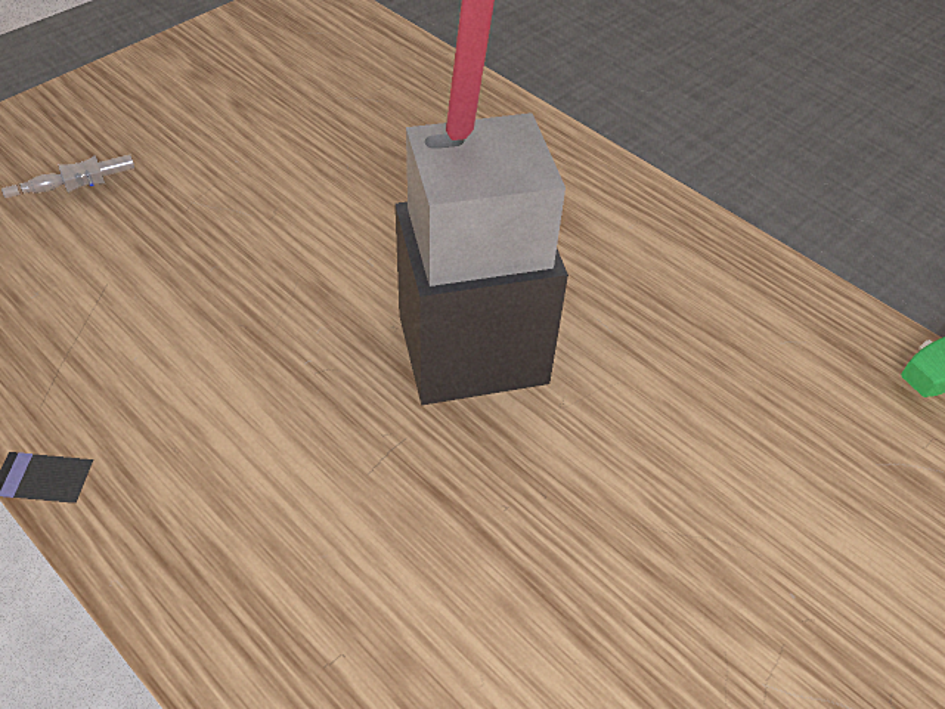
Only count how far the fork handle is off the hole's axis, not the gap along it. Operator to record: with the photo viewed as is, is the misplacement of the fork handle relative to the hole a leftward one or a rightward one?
Rightward

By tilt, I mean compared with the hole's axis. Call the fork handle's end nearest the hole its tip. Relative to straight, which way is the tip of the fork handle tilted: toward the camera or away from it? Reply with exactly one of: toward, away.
away

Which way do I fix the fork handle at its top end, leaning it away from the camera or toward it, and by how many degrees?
Away from the camera, 5°

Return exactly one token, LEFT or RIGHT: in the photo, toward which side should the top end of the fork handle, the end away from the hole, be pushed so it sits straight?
LEFT

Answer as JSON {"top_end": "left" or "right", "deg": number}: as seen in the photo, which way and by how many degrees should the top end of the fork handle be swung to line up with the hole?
{"top_end": "left", "deg": 5}

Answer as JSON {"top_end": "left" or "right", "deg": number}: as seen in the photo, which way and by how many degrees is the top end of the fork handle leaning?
{"top_end": "right", "deg": 5}
